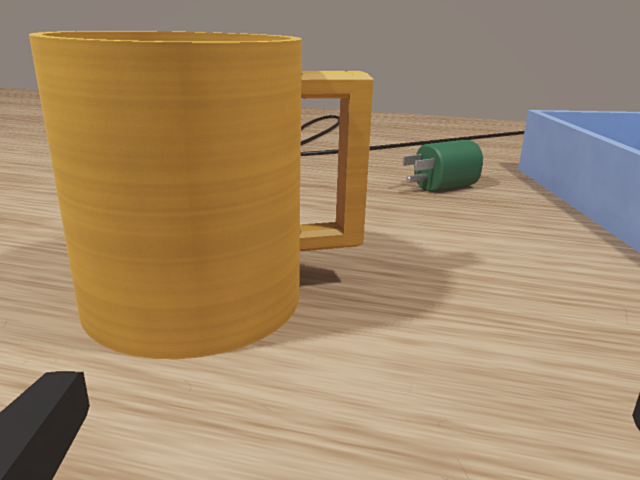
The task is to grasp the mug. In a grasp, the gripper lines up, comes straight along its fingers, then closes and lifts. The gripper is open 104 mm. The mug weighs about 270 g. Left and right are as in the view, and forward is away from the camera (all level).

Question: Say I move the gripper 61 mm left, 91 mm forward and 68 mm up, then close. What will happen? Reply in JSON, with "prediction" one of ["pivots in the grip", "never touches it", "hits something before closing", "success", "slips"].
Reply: {"prediction": "never touches it"}
